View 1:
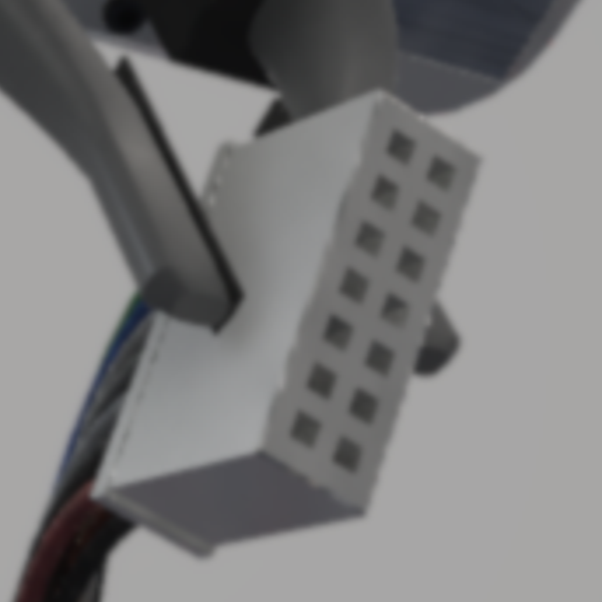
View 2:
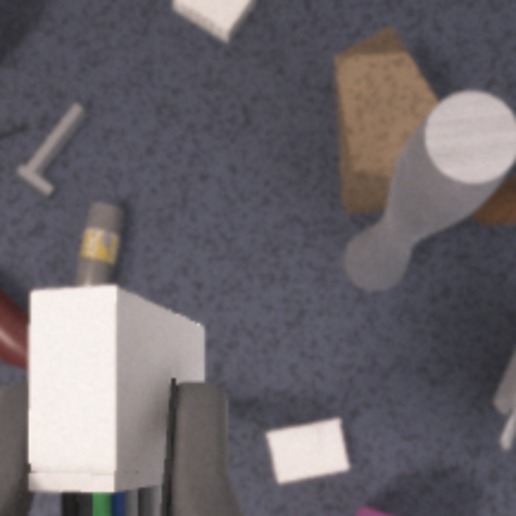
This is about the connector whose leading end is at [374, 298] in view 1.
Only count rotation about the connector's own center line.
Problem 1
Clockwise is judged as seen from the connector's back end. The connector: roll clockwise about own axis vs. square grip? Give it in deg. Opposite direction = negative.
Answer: -17
